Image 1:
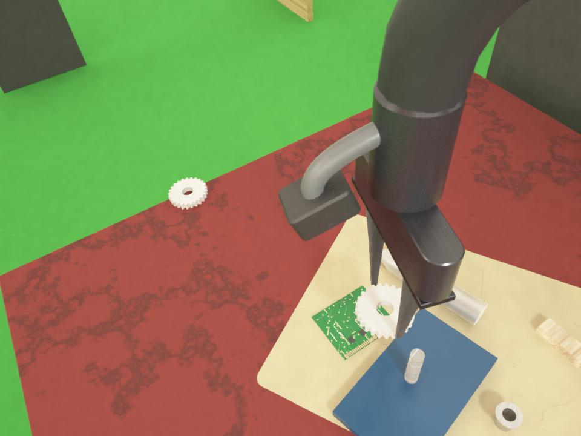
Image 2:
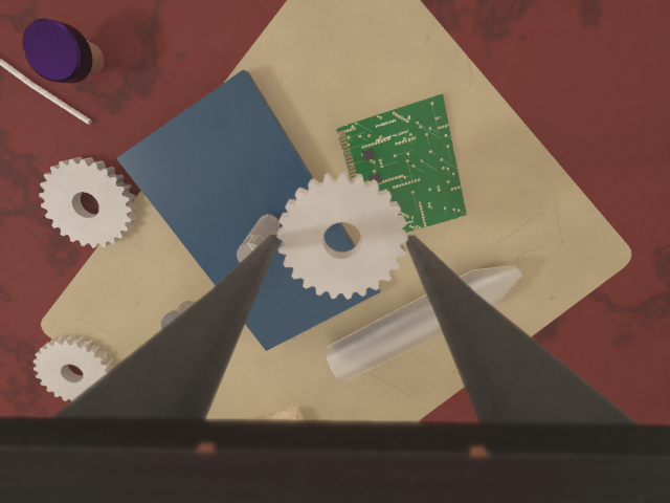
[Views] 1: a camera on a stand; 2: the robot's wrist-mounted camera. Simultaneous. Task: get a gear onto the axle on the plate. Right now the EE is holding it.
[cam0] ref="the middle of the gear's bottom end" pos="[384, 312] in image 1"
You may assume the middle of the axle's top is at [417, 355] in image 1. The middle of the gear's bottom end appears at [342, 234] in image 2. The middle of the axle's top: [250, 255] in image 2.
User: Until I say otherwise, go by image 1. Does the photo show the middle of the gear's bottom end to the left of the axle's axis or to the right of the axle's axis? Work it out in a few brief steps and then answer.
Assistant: Leading end at [384, 312], axle at [417, 355]
Gap along the axis ≈ 10.2 mm
Pushed straight on, it lands at [383, 318]
Its miss has a component of 41.0 px to the left
Scale that way ≈ 1.17 px/mm
Offset = 41.0 / 1.17 = 35.0 mm
=> left
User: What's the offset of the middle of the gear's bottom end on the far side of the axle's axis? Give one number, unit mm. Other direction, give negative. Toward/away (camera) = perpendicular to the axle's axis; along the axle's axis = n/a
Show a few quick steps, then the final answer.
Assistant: Image 1: leading end at [384, 312], axle at [417, 355]
Image 2: leading end at [342, 234], axle at [250, 255]
Let g be the gap along the axis, d the offset away from image 1's camera, and s the offset to the right in image 1
s ≈ -35.0 mm
In image 1 it looks 25.3 mm out along the axis: 0.44 g + 0.89 d + 0.08 s = 25.3
In image 2 it looks 27.8 mm across the axis (right is positive): 1.0 d - 0.04 s = 27.8
Solving: g = 10.5 mm, d = 26.4 mm
=> 26.4
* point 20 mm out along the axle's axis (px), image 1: [420, 344]
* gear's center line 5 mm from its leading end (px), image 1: [384, 309]
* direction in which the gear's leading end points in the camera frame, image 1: [0.07, 0.65, 0.75]
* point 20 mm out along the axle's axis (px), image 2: [239, 273]
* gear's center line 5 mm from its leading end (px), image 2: [342, 238]
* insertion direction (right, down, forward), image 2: [0.02, -0.36, 0.93]
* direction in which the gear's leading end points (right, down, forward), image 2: [0.02, -0.36, 0.93]
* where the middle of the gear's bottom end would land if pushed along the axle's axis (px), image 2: [342, 227]
